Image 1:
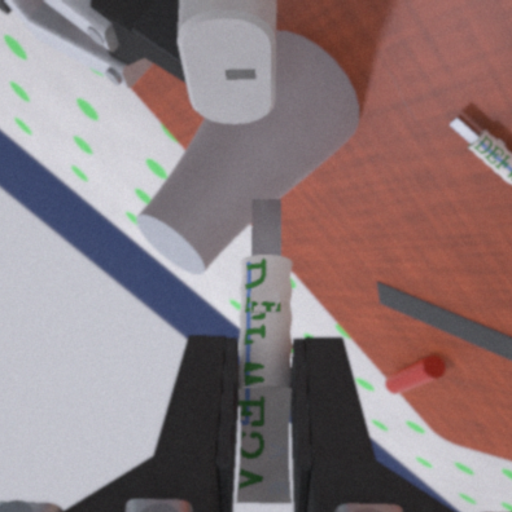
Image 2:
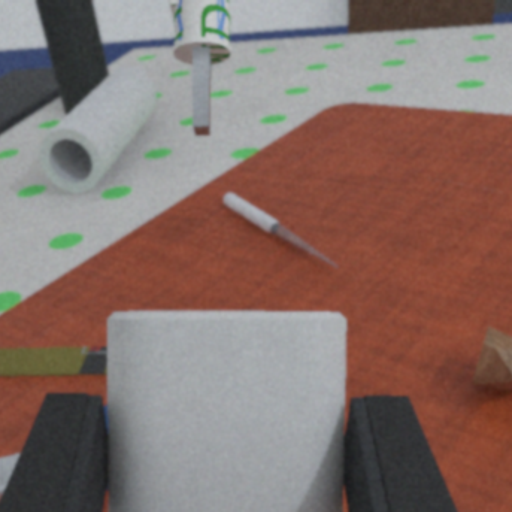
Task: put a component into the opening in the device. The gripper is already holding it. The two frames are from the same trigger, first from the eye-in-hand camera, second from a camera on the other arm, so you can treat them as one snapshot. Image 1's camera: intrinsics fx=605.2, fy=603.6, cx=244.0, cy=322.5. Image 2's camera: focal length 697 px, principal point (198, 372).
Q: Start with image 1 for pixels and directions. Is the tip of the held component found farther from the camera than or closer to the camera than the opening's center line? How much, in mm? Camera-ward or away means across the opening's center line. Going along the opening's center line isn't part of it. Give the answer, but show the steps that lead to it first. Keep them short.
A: Image 1: tip at (266, 201), opening at (240, 74)
Image 2: tip at (201, 131), opening at (218, 313)
Let g be the gap along the axis, d the offset away from image 1's camera, and s the offset to the right in image 1
s ≈ 4.7 mm
In image 1 it looks 18.8 mm out along the axis: 0.81 g + 0.59 d - 0.01 s = 18.8
In image 2 it looks -2.5 mm across the axis (right is positive): 1.0 d + 0.05 s = -2.5
Solving: g = 25.3 mm, d = -2.7 mm
Answer: Closer, 2.7 mm
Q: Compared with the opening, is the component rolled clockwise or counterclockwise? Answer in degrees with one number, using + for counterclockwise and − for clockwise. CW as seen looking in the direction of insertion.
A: -1
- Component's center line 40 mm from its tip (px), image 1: (264, 456)
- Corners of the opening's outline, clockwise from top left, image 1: (225, 69), (255, 69), (255, 79), (226, 79)
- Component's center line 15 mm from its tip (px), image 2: (202, 19)
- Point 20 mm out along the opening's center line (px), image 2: (219, 161)
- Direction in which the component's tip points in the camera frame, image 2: [0.00, 1.00, 0.06]
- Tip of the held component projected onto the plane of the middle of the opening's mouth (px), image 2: (200, 314)
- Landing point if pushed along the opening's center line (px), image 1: (267, 64)
